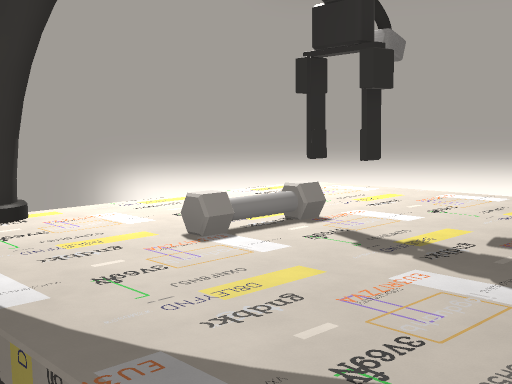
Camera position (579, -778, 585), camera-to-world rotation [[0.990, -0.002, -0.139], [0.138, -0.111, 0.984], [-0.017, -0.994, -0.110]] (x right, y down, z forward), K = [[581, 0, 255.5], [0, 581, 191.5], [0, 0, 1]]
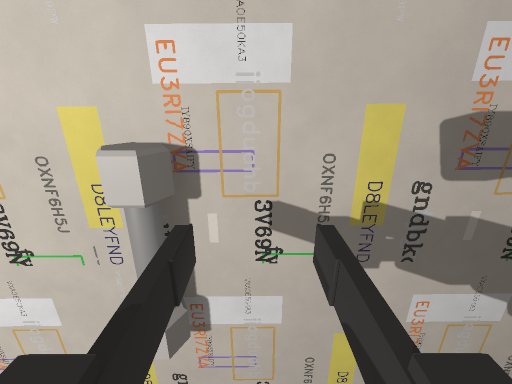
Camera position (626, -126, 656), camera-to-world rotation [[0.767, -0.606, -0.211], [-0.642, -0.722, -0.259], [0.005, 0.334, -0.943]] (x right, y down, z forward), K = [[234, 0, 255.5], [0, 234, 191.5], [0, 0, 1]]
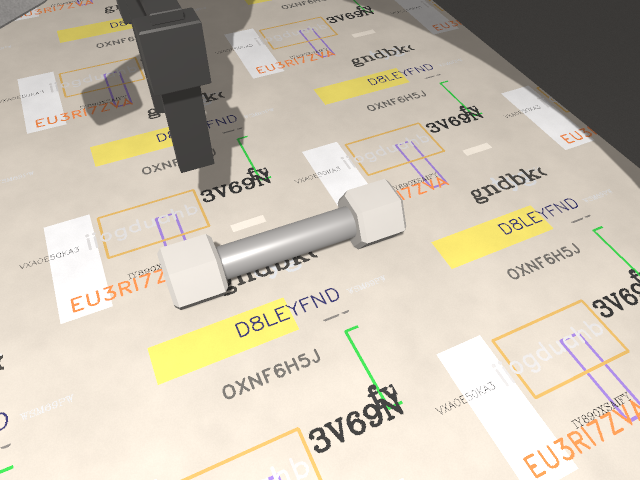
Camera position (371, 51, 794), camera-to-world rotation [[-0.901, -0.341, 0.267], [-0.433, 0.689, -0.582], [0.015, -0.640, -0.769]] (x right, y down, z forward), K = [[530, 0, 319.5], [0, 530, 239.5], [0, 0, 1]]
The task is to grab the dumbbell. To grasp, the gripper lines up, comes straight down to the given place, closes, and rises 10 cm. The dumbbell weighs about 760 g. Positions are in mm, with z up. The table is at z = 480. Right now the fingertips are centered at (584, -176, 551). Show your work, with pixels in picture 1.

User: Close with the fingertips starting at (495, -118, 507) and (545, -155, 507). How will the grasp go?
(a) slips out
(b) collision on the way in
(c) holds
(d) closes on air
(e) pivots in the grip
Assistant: Open fingertips: (263, 195) and (305, 199)
Their height above the table: 27 mm
Way in: clear.
The fingers overlap it by 6 mm from their tips.
They meet a corner or a slope.
That's too steep for friction to hold.
Answer: a
